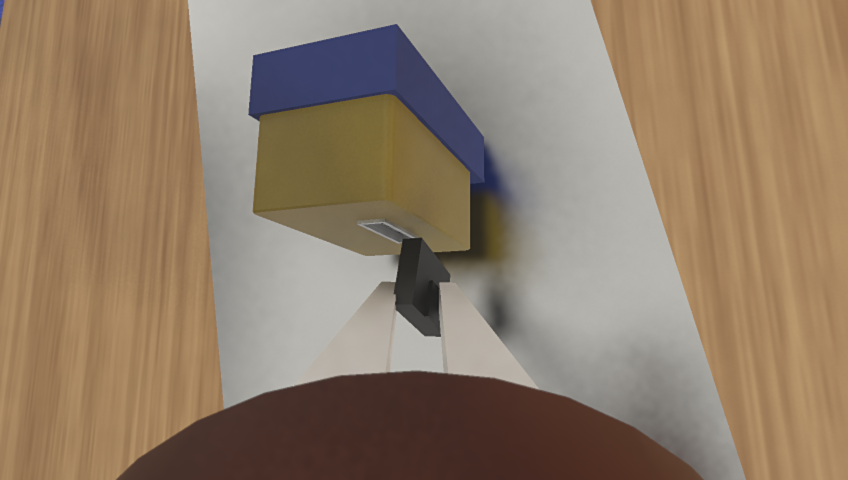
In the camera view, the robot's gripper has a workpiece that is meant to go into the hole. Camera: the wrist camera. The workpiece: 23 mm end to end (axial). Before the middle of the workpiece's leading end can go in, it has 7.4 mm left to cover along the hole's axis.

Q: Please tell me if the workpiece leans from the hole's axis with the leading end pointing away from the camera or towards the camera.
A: away
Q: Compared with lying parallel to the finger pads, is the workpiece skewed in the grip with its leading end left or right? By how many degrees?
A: right, 7 degrees
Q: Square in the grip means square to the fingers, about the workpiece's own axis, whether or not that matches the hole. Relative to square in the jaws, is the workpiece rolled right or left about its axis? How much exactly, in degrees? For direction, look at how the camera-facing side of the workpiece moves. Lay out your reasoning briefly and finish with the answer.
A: Across its leading end, its midline runs from (418, 257) to (437, 256)
Square in the fingers, that would run from (418, 255) to (437, 258)
So it's rolled about 22° left
Final answer: left, 22 degrees
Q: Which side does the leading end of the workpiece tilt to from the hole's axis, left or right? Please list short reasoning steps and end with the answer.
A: Leading end at (427, 257)
20 mm back along its center line: (420, 313)
If it were straight, that would be at (427, 317)
The difference has a component of 7.6 px left
At about 3.08 px/mm, that's 7.6 / 3.08 = 2.5 mm
Its back end leans asin(2.5 / 20) = 7° that way, so its leading end points right
Final answer: right
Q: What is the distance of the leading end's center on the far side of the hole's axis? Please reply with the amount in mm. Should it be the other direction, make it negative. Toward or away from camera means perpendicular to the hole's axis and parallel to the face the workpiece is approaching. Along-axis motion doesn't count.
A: 2.2
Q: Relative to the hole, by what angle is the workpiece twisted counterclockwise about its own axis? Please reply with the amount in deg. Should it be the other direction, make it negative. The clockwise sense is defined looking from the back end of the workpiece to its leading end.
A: 0
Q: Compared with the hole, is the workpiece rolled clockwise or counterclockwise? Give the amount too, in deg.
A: 0 degrees
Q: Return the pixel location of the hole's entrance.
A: (391, 233)
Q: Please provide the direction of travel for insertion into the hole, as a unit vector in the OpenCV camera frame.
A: [0.01, -0.98, 0.21]
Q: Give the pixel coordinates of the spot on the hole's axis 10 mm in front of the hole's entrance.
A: (390, 263)
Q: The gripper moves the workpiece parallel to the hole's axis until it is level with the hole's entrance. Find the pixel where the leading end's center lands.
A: (428, 235)
